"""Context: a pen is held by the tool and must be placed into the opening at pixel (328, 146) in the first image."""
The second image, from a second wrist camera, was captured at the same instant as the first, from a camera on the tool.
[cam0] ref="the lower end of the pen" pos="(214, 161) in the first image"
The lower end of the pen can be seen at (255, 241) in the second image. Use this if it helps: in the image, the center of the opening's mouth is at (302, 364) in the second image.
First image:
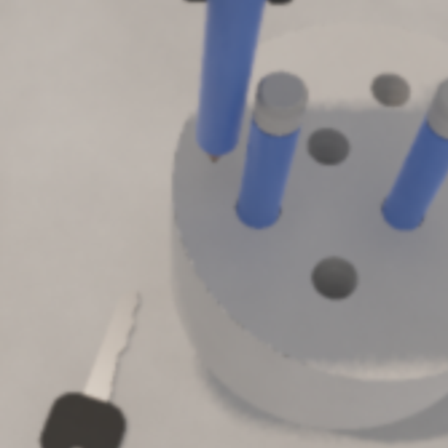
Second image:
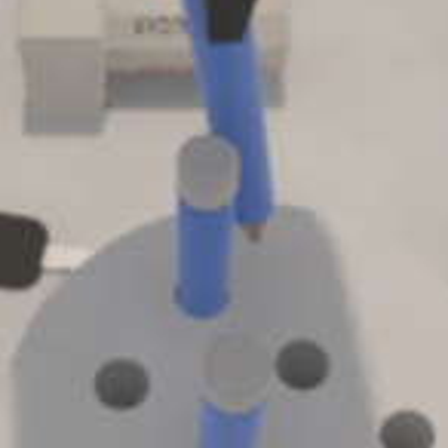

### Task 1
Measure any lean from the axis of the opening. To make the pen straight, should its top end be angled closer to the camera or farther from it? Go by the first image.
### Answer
It should be angled farther from the camera.
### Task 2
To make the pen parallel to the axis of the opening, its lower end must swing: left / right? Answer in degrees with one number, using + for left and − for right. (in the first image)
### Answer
-2
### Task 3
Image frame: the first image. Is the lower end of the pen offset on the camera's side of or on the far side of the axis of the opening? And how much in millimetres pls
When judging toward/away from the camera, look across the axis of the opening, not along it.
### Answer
Camera's side, 10 mm
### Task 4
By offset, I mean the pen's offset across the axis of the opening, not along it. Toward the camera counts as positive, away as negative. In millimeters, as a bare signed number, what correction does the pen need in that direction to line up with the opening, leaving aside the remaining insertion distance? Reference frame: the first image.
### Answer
-10
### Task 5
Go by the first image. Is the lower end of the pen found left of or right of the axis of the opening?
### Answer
Left
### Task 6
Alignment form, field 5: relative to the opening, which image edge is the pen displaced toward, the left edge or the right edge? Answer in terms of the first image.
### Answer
Left edge
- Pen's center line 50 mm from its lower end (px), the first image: (227, 66)
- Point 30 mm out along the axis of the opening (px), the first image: (349, 77)
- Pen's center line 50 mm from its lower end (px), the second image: (232, 102)
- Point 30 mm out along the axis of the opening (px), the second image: (321, 299)
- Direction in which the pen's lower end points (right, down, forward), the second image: [0.15, 0.63, 0.76]
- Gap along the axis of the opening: 0 mm
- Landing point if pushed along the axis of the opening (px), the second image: (255, 241)
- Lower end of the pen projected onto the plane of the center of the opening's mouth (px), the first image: (213, 161)
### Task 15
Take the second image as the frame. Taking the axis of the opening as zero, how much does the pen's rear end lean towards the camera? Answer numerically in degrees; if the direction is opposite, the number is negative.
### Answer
3
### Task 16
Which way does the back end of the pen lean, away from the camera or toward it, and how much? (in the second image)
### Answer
Toward the camera, 3 degrees.
